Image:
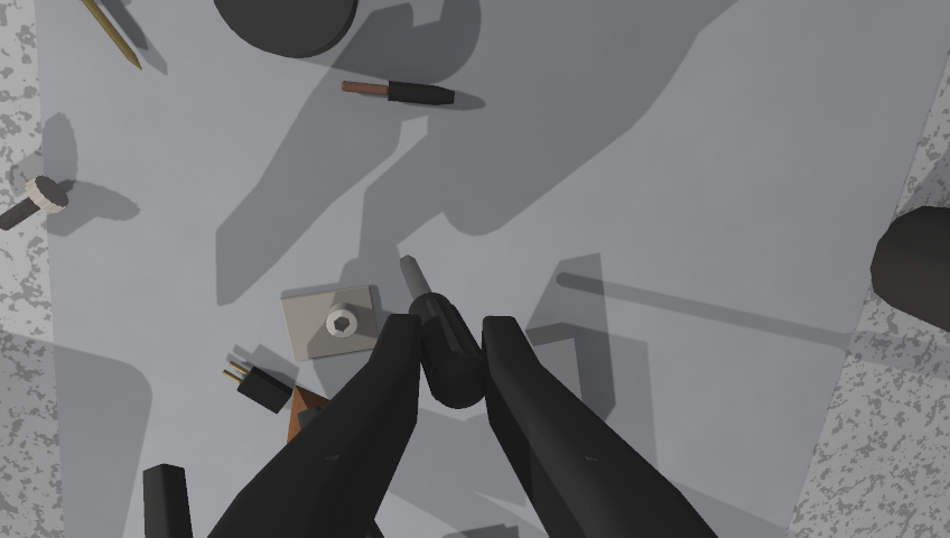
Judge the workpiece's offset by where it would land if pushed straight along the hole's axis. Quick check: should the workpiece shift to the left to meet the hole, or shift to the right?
It should shift to the left.
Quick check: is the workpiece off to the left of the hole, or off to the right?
It's off to the right.
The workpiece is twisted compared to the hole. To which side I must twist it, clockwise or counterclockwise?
Counterclockwise
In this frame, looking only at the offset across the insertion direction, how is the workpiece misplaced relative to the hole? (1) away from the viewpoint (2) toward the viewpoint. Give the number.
2
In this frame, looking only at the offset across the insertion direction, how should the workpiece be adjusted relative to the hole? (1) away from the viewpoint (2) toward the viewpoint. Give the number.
1
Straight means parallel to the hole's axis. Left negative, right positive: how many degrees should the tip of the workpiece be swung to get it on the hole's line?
5°
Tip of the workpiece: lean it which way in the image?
Right
